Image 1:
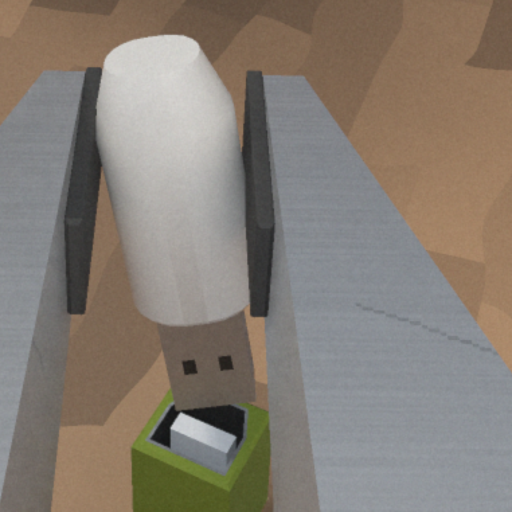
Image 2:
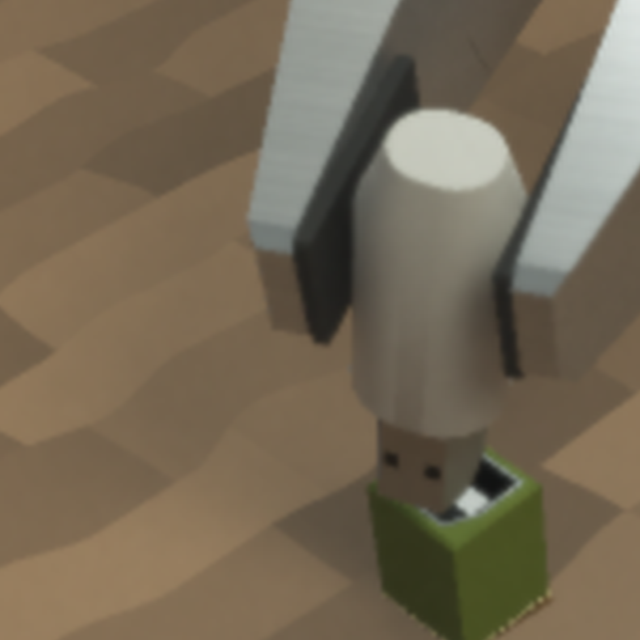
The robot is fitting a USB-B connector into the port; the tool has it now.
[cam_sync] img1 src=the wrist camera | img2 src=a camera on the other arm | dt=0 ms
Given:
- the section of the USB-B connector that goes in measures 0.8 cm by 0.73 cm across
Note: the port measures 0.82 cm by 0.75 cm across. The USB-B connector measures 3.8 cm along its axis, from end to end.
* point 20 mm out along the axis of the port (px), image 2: [433, 307]
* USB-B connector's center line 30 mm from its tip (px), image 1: [167, 135]

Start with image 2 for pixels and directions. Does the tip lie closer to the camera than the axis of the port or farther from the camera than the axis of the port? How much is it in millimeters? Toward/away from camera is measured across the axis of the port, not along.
closer, 2.0 mm
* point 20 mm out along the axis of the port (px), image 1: [206, 284]
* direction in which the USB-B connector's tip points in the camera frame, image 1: [0.14, 0.88, 0.45]
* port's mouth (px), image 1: [203, 427]
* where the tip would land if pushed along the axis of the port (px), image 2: [428, 502]
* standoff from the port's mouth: 3.7 mm
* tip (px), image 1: [216, 380]
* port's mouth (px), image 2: [453, 482]

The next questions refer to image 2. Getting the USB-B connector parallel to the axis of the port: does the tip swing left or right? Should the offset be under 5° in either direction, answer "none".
right

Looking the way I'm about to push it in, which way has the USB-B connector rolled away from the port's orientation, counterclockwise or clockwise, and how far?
Counterclockwise, 27.4°.

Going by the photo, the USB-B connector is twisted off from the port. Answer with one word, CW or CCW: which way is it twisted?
CCW
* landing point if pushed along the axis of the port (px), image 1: [215, 405]
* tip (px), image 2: [424, 472]
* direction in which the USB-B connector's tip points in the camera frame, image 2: [-0.02, 0.56, 0.83]

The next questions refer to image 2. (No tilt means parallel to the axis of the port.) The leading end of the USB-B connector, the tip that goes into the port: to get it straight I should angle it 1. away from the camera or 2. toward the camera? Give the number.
2

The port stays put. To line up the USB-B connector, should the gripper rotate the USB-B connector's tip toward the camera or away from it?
Rotate the tip 8.6° toward the camera.

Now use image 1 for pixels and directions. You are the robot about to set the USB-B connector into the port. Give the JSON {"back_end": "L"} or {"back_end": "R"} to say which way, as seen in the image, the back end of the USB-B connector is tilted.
{"back_end": "L"}

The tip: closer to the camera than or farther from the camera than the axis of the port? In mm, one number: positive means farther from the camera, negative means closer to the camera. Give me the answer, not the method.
2.8
